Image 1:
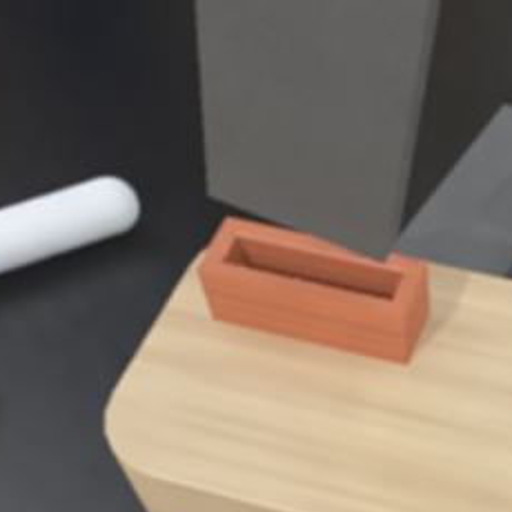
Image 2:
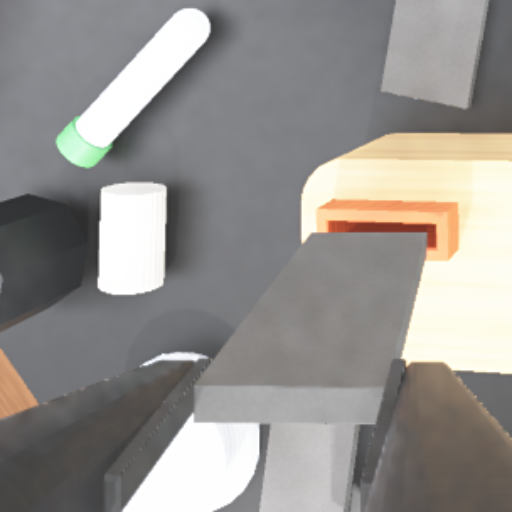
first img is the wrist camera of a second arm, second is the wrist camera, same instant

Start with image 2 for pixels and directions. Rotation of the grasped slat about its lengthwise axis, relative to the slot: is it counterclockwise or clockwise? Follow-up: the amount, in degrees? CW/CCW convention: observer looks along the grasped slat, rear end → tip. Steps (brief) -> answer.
Across its tip, its midline runs from (311, 243) to (426, 243)
Matched to the slot, that would run from (311, 244) to (426, 242)
So it's rolled about 1° clockwise
So: Clockwise, 1°

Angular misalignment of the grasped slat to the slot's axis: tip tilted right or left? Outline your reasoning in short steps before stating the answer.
Tip at (369, 243)
50 mm back along its center line: (332, 318)
If it were straight, that would be at (276, 317)
The difference has a component of 53.3 px right
At about 5.36 px/mm, that's 53.3 / 5.36 = 9.9 mm
Its rear end leans asin(9.9 / 50) = 11° that way, so its tip points left
So: Left
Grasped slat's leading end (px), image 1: (303, 218)
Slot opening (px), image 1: (311, 265)
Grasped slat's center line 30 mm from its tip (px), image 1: (314, 27)
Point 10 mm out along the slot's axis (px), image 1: (301, 212)
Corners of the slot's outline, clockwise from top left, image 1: (236, 233), (404, 270), (391, 298), (220, 260)
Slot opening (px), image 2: (381, 234)
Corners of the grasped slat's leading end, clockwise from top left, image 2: (311, 232), (426, 232), (426, 255), (311, 254)
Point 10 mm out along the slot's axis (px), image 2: (367, 245)
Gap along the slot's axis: 8.8 mm
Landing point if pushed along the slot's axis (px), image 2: (381, 234)
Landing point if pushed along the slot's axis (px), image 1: (312, 264)
